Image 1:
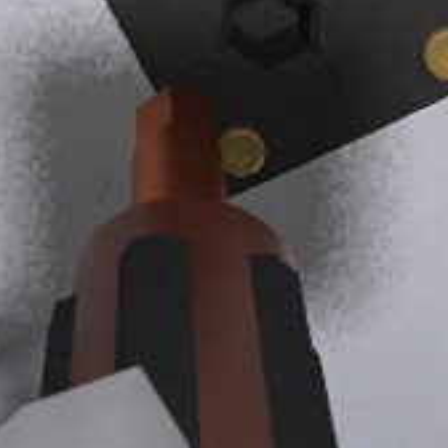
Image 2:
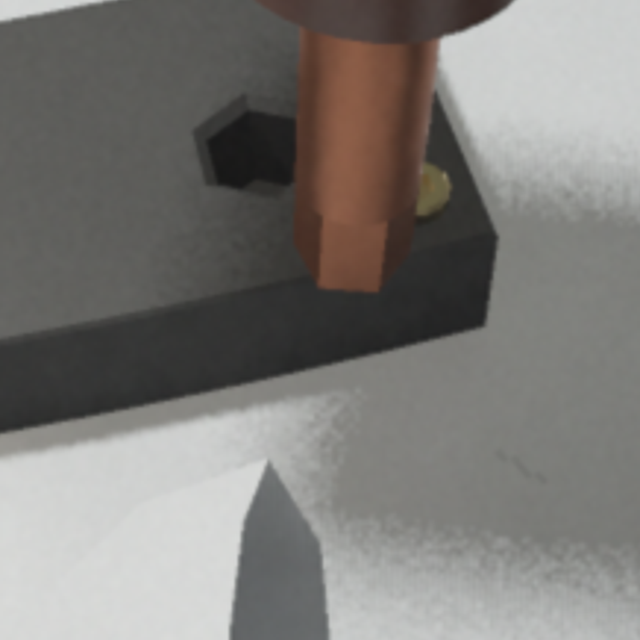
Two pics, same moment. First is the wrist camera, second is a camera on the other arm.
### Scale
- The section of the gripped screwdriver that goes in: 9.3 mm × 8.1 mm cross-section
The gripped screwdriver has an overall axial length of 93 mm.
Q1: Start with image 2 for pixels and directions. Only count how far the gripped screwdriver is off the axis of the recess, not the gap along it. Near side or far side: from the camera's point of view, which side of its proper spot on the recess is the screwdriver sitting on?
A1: Near side
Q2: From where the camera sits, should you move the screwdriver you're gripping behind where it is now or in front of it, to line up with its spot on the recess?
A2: Behind
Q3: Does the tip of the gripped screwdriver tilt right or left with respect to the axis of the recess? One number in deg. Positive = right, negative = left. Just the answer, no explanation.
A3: -3
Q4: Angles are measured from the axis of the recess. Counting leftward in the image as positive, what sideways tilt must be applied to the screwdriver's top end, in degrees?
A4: 3°
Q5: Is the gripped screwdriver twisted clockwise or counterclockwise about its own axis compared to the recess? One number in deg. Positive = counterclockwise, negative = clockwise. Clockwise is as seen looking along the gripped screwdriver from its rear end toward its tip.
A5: 11
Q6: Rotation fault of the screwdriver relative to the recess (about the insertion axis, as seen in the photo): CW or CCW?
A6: CCW
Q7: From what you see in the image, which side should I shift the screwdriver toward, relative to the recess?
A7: The left
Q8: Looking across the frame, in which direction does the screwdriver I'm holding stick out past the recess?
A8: To the right.
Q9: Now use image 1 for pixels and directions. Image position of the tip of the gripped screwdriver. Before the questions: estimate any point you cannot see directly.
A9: (175, 119)
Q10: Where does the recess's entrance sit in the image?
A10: (271, 30)
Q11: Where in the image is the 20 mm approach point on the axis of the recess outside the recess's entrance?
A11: (290, 99)
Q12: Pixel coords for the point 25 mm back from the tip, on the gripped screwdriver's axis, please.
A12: (180, 238)
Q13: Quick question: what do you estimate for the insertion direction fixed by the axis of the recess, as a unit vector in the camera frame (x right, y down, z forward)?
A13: [0.00, -0.24, 0.97]
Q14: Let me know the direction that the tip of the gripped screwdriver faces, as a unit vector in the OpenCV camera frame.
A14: [-0.01, -0.30, 0.96]
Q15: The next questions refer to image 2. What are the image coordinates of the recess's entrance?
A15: (260, 144)
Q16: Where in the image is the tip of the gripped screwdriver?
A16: (351, 251)
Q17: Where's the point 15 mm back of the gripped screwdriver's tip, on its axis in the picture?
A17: (362, 131)
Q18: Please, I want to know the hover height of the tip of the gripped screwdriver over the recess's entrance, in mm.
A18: 1.2
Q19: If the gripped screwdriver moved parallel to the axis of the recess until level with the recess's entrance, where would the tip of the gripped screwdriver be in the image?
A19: (351, 260)
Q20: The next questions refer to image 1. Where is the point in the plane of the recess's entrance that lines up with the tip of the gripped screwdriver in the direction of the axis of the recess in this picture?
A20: (175, 115)
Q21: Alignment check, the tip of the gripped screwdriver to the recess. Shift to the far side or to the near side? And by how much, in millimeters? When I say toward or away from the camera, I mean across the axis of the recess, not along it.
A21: 8.3 mm to the near side
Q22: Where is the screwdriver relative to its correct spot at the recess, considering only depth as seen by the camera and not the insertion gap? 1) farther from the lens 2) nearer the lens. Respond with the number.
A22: 1
